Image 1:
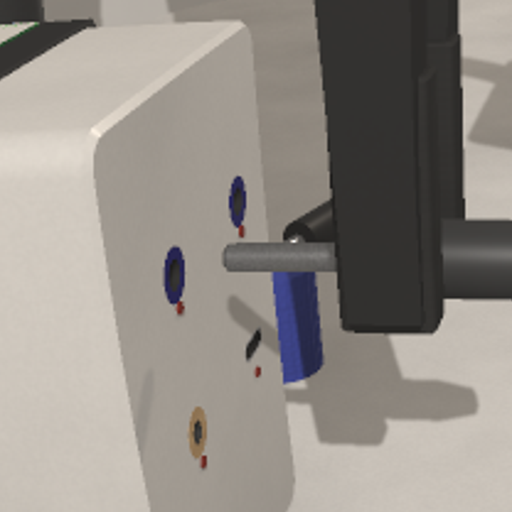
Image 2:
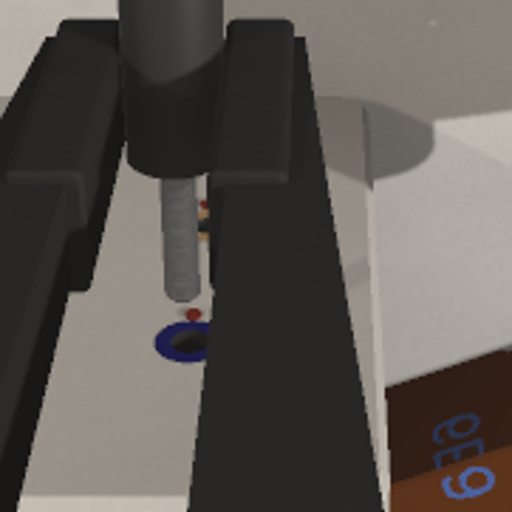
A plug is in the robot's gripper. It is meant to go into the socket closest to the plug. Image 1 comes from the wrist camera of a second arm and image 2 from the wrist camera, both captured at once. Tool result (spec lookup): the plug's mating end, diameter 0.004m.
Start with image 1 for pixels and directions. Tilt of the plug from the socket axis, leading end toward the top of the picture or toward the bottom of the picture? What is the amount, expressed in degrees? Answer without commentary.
0°
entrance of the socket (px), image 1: [174, 275]
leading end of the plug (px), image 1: [225, 257]
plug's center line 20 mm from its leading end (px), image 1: [365, 257]
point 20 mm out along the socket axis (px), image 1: [310, 276]
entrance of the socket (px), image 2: [190, 341]
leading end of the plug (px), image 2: [183, 296]
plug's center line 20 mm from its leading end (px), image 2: [176, 138]
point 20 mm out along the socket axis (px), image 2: [184, 189]
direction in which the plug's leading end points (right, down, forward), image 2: [0.00, 0.92, 0.40]
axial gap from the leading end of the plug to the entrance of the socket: 8 mm
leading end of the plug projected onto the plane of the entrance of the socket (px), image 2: [185, 354]
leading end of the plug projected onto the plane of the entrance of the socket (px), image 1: [173, 257]
